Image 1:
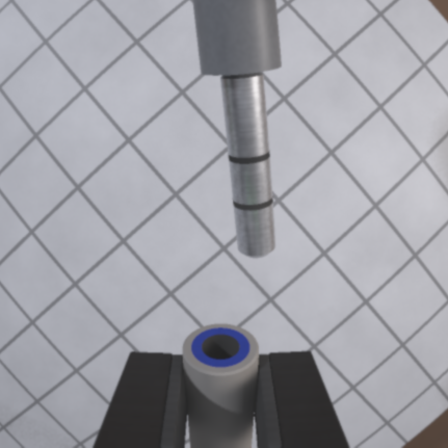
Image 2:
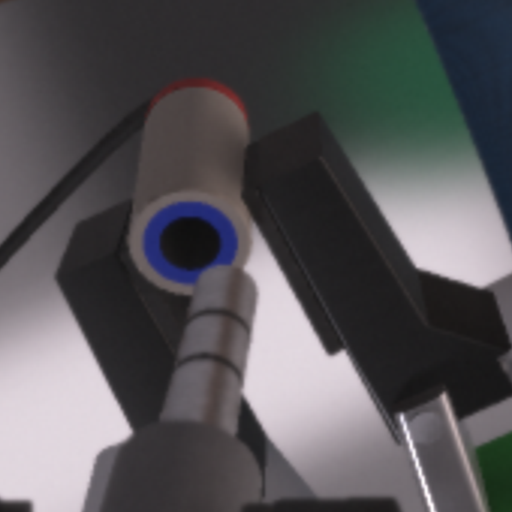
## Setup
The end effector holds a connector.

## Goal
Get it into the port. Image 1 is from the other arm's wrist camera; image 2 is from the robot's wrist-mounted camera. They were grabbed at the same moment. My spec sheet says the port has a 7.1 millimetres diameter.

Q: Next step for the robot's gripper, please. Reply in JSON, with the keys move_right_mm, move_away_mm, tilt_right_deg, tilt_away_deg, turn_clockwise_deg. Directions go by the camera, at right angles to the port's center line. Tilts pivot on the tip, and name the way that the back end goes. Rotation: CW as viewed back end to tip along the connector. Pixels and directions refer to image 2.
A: {"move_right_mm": -4.0, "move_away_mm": 5.4, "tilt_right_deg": 6, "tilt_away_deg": -1, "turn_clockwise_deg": 0}
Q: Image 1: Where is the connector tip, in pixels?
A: [257, 251]
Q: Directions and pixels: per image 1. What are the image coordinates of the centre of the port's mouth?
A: [220, 346]
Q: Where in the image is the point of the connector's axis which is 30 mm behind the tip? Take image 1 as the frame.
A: [241, 69]
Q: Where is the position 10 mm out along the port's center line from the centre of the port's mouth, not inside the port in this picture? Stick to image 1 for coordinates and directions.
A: [220, 305]
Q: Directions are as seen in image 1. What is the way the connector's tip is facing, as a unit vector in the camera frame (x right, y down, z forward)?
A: [0.10, 0.94, 0.33]
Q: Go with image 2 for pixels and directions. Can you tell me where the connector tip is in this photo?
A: [227, 287]
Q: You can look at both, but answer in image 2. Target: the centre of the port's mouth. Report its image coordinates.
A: [190, 243]
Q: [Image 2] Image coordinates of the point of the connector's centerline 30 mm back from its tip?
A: [187, 478]
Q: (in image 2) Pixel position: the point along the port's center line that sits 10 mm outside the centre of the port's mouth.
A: [187, 287]
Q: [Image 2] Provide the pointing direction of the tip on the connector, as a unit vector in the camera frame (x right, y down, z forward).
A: [0.15, -0.27, 0.95]
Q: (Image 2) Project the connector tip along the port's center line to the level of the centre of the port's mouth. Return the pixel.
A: [227, 202]
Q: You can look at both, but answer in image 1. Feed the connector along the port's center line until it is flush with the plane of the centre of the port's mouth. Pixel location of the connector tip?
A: [253, 336]
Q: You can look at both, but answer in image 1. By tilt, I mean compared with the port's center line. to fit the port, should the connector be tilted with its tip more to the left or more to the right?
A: left
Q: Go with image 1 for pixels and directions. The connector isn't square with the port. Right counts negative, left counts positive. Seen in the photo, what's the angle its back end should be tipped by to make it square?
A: -6°
